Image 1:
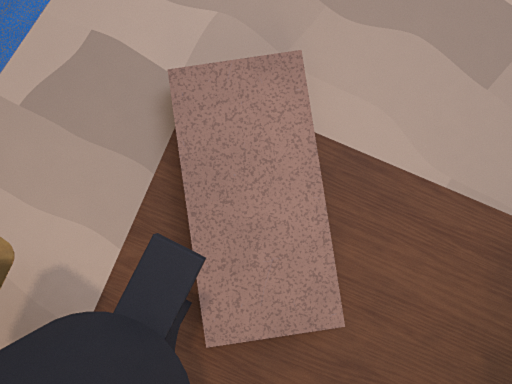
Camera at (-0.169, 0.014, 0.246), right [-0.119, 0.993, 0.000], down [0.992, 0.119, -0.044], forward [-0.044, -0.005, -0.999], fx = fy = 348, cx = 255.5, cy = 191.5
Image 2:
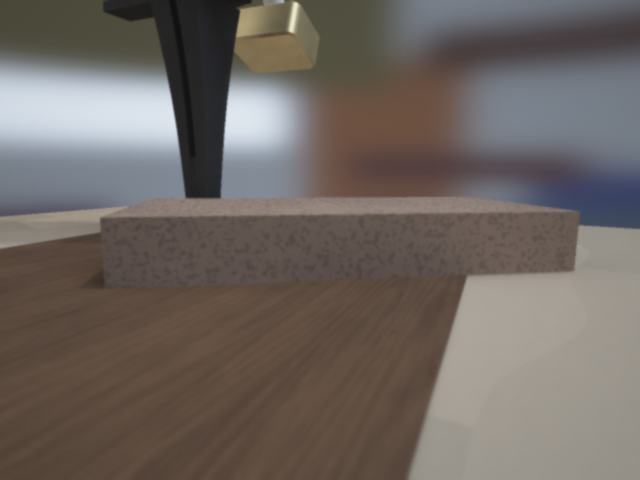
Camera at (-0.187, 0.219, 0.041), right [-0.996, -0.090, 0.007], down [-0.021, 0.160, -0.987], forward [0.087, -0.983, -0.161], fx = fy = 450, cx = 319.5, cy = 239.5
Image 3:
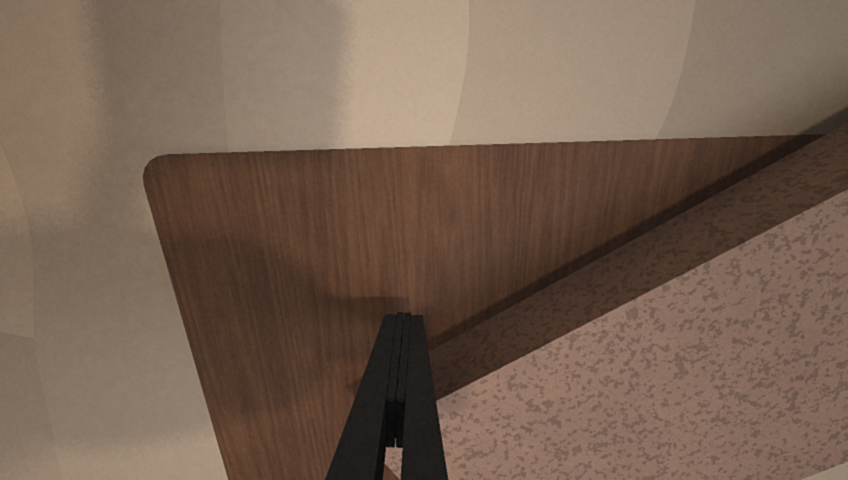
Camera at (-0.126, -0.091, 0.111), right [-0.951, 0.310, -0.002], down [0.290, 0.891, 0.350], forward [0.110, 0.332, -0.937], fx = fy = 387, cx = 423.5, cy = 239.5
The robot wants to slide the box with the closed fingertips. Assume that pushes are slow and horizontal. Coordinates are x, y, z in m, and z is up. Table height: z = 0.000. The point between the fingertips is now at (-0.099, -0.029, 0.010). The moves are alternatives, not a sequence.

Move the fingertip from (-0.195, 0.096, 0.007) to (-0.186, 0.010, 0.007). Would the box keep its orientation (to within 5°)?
No.

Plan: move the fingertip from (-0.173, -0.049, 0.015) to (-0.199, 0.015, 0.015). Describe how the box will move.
It slides, and turns clockwise by about 30° (seen from above).

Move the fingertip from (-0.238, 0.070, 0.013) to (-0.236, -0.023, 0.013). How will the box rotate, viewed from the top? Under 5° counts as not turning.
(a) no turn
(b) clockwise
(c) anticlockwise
c

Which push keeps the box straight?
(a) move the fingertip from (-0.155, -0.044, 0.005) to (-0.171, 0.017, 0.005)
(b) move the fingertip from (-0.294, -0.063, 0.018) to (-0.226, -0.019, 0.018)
(b)

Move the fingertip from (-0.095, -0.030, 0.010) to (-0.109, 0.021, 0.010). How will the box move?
It slides, and turns counterclockwise by about 20° (seen from above).

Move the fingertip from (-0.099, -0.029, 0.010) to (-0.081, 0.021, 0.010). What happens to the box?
It slides, and turns counterclockwise by about 15° (seen from above).

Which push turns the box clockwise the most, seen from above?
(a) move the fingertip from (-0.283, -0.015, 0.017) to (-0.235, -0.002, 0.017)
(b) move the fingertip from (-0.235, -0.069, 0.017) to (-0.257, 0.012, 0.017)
(b)

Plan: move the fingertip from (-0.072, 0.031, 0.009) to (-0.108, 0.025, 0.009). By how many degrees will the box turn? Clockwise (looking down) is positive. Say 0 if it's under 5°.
0

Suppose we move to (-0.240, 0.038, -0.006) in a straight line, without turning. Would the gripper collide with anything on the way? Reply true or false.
true

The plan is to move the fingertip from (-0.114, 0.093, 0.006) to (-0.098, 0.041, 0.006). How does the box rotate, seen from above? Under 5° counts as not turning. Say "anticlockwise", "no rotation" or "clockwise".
clockwise
